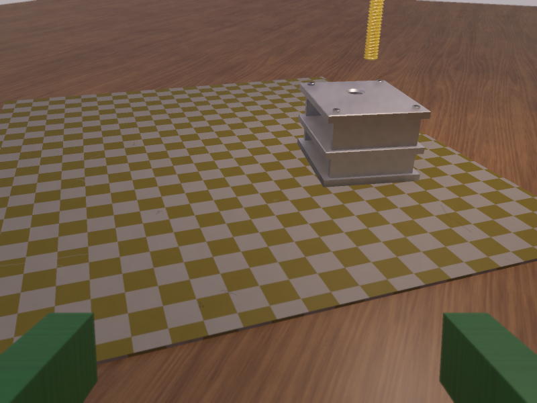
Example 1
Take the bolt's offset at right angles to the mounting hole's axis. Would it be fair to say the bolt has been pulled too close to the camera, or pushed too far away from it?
pushed

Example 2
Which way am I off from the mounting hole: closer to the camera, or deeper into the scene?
Deeper into the scene.

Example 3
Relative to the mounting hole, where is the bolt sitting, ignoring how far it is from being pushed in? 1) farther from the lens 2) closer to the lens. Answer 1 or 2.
1

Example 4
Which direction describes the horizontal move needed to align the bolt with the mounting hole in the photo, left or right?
Left

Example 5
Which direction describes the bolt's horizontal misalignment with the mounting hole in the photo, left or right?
Right
